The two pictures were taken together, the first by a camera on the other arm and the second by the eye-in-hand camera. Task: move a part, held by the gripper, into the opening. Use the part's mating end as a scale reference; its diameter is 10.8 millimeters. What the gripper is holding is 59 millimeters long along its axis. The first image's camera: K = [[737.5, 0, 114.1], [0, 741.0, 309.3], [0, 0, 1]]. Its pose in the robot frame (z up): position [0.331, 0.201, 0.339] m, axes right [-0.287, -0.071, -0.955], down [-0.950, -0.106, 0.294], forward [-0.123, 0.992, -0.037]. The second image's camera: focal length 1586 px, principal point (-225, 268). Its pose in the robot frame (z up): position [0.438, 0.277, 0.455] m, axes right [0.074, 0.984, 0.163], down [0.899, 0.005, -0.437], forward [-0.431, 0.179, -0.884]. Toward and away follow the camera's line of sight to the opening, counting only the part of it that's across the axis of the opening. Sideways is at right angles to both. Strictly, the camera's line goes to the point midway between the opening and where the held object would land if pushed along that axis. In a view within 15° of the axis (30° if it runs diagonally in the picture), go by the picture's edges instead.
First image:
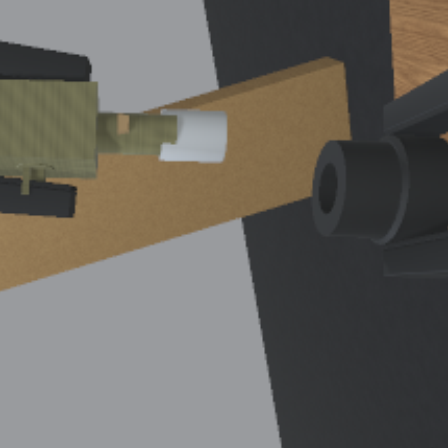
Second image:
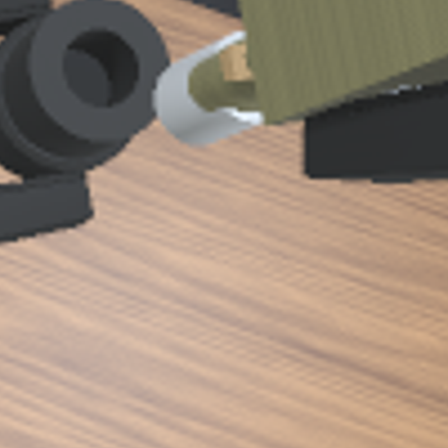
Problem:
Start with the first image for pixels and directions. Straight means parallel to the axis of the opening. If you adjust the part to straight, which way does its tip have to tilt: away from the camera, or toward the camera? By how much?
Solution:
Away from the camera, 4 degrees
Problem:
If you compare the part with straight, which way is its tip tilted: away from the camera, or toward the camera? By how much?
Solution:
Toward the camera, 4 degrees
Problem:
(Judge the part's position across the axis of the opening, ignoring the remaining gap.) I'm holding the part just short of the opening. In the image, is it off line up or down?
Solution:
up
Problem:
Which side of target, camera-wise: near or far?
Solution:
Far.
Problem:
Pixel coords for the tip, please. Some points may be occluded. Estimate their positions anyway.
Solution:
(223, 137)
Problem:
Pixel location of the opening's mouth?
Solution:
(327, 188)
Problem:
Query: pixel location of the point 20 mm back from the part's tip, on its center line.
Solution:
(131, 134)
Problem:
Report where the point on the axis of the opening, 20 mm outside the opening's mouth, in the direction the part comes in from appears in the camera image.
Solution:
(237, 185)
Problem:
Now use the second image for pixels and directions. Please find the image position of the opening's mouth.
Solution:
(101, 68)
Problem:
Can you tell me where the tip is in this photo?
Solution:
(192, 103)
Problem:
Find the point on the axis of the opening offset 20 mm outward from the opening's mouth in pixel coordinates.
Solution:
(161, 27)
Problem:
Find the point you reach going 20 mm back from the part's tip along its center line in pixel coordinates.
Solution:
(283, 62)
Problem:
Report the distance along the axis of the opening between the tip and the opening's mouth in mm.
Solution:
23.0 mm
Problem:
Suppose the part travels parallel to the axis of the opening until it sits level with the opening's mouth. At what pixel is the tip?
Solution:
(119, 143)
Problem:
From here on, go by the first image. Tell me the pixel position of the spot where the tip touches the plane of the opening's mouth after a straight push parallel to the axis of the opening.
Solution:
(326, 140)
